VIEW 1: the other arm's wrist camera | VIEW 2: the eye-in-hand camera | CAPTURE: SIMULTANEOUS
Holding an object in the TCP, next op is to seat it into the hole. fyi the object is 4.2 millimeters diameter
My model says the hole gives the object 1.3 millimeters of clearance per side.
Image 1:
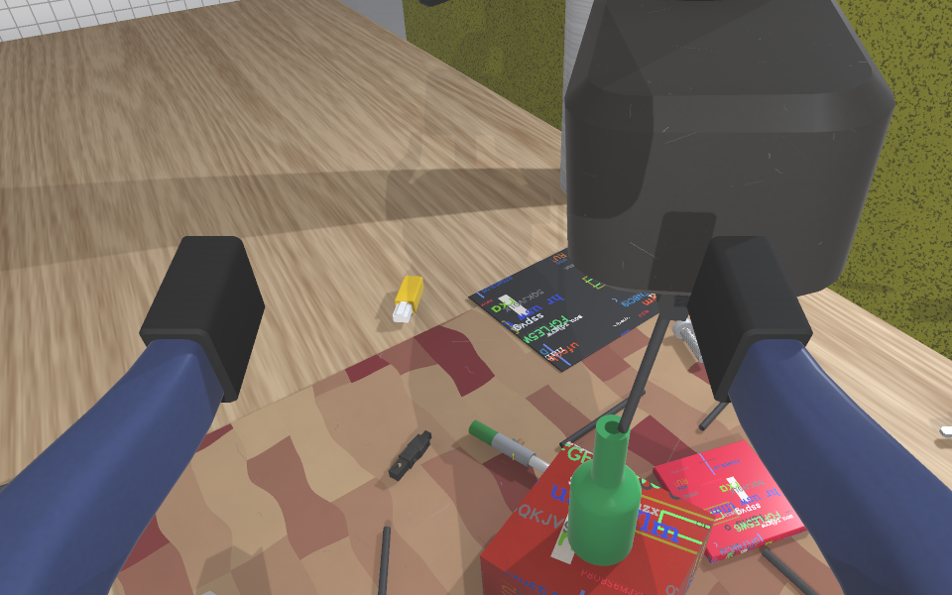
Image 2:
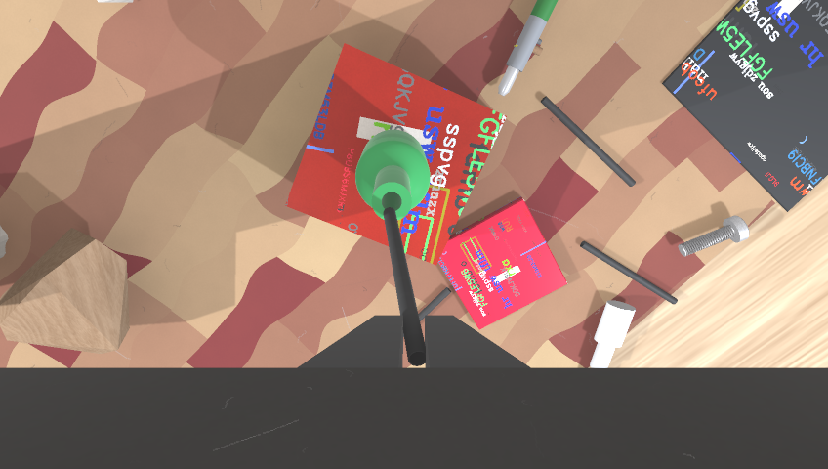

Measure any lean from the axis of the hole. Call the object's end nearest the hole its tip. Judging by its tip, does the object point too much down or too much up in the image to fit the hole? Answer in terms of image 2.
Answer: up
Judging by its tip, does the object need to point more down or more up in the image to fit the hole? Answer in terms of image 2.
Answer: down
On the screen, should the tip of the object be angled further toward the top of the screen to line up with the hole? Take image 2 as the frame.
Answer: No
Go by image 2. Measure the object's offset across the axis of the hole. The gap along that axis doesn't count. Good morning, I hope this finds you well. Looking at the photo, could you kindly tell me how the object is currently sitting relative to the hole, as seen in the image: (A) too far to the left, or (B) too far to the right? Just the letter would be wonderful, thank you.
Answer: A
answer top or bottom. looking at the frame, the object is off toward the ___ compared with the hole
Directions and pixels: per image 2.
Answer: bottom
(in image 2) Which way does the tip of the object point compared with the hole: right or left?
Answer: Left
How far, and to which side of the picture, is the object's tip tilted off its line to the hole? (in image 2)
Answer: 5° to the left
